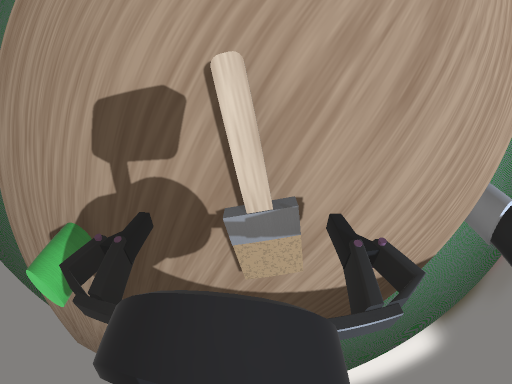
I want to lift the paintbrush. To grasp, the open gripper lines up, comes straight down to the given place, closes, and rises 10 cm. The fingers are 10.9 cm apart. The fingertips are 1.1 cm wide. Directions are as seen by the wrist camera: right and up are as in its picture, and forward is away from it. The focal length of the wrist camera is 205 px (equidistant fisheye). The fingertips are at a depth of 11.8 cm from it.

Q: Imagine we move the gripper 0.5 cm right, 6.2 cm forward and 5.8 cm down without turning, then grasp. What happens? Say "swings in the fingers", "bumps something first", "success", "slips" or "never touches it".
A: slips

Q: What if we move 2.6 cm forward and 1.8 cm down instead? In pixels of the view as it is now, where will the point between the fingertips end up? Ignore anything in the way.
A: (240, 241)

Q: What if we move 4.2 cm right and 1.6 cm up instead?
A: (307, 195)
